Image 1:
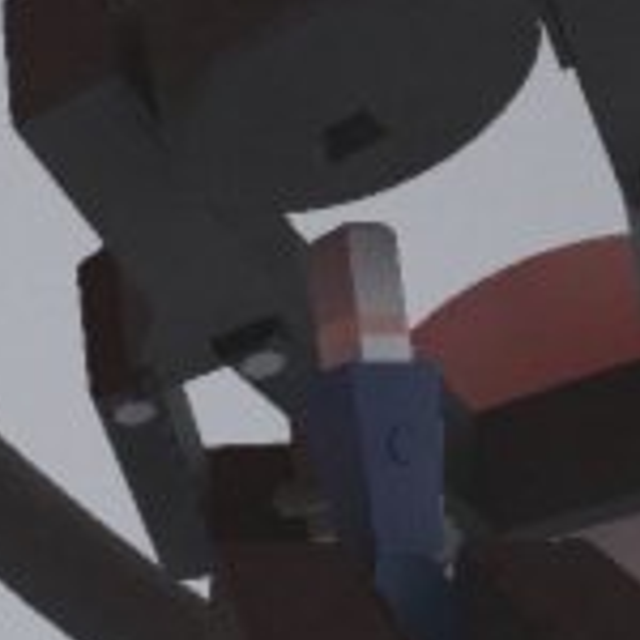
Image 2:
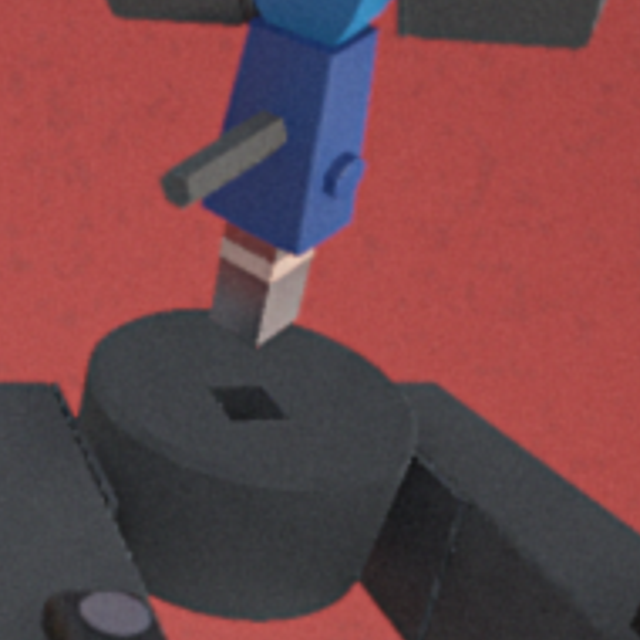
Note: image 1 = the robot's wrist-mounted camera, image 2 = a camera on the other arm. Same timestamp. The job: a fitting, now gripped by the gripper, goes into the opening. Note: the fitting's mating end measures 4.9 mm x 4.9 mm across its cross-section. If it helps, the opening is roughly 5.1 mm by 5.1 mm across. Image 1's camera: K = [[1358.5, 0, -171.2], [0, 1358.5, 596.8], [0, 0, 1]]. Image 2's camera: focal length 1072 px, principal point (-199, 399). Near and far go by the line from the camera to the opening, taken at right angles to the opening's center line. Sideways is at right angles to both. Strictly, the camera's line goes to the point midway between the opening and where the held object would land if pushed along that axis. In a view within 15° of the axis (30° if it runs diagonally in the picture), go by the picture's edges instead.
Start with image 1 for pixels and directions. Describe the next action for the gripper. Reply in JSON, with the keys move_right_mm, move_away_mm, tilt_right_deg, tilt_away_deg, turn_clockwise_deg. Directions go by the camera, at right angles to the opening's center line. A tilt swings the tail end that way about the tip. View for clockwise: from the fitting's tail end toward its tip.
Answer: {"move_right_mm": 1.8, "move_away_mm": -0.5, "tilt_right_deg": 7, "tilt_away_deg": -13, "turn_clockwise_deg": 28}

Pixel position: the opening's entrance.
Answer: (348, 138)

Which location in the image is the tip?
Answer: (349, 231)

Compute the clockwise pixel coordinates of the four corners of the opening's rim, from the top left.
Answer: (305, 141), (364, 109), (390, 134), (332, 165)

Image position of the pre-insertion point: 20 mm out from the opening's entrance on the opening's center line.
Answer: (406, 347)

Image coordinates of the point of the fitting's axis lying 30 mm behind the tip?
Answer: (395, 591)

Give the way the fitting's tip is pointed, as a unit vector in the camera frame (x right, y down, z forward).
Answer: [-0.09, -0.99, 0.08]

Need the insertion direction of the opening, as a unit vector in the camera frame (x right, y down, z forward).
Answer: [-0.11, -0.94, 0.33]

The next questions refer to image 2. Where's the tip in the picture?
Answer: (250, 325)

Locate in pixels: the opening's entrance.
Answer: (247, 402)

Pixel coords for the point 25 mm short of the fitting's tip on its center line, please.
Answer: (306, 56)

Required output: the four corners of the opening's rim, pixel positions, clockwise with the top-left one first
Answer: (208, 387), (261, 384), (288, 417), (232, 420)

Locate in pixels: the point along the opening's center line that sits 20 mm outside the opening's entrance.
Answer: (311, 194)

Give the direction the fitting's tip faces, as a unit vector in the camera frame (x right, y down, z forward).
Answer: [0.15, 0.68, 0.72]

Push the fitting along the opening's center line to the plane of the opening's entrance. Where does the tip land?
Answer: (227, 403)

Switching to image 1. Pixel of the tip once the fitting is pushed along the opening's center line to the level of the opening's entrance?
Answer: (327, 149)
